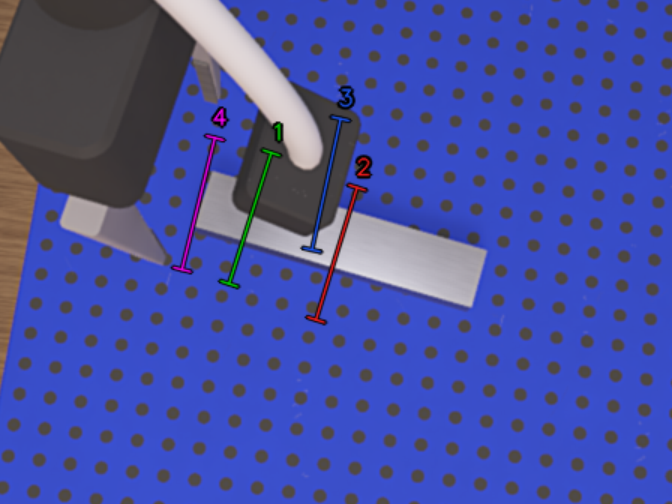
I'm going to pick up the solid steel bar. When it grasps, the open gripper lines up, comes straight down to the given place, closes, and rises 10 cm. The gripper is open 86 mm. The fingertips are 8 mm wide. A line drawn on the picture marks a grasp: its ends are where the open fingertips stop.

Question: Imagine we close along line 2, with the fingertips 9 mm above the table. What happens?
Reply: It's held firmly, and lifts cleanly.
